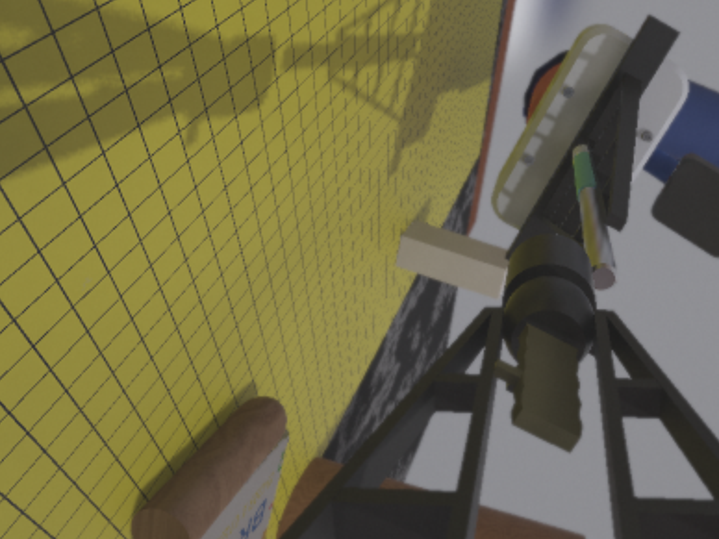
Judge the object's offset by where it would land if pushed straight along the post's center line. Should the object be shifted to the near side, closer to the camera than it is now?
No
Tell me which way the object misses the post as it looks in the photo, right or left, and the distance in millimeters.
Left, 12 millimeters
